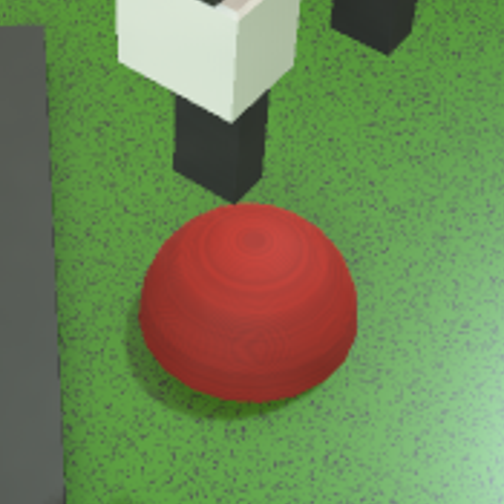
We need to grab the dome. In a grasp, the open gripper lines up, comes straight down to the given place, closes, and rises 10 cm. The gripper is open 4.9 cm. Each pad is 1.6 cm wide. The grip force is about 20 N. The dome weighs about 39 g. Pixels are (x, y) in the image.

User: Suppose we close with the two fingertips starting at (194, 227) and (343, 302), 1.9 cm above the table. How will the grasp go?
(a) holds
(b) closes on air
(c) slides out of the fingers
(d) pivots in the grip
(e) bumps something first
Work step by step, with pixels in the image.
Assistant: Way in: a finger hits the dome at (180, 231).
Answer: e
